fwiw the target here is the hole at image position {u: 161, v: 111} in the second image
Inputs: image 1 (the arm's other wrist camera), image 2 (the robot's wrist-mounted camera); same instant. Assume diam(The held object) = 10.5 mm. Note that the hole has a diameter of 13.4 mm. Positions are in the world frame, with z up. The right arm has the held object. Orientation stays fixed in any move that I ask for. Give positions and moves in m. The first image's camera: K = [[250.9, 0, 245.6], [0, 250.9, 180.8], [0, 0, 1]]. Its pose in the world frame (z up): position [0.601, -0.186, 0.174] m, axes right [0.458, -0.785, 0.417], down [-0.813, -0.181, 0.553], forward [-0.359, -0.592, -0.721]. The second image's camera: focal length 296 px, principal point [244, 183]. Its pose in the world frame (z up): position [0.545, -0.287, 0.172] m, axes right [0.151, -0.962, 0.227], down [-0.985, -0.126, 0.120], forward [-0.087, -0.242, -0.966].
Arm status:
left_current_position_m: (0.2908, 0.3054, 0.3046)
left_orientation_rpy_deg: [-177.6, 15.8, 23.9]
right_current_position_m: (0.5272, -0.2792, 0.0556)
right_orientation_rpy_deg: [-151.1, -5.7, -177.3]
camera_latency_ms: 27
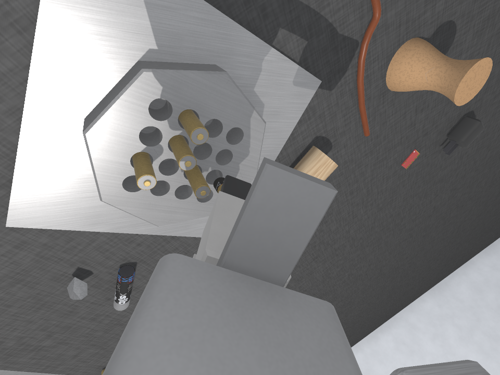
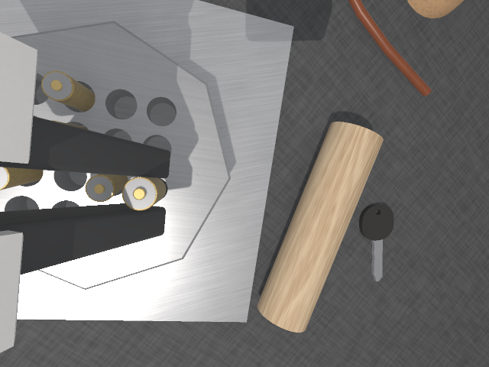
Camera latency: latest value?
27 ms
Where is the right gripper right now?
(0.5272, -0.2792, 0.0556)
